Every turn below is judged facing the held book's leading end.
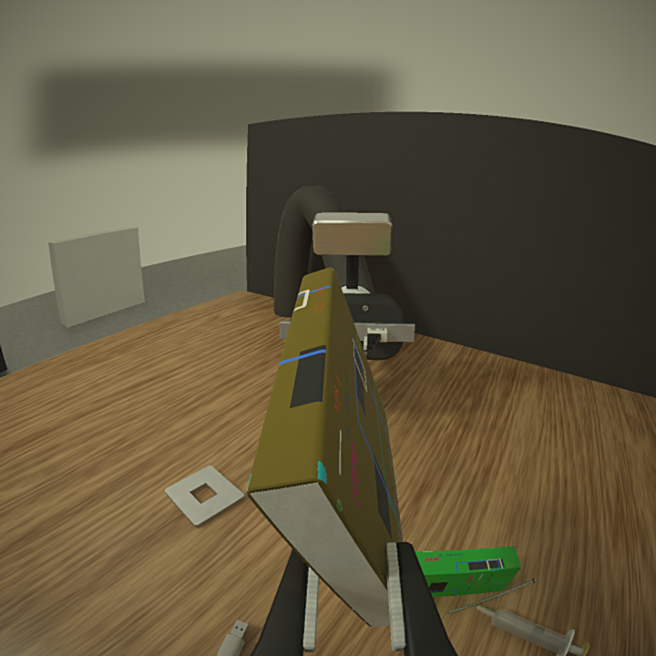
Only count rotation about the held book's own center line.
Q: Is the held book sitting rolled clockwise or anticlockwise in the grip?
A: Clockwise
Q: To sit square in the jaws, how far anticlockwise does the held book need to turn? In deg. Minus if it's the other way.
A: 20
